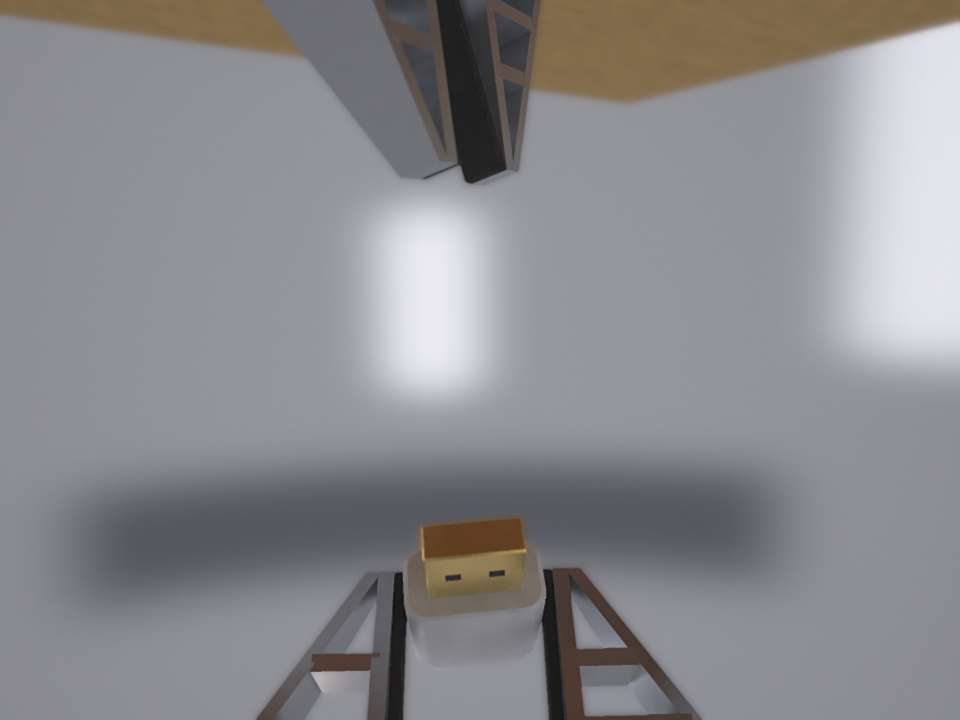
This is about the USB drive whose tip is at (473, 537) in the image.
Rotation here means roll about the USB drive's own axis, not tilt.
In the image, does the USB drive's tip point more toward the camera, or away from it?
toward
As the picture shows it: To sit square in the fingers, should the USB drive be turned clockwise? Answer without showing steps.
yes
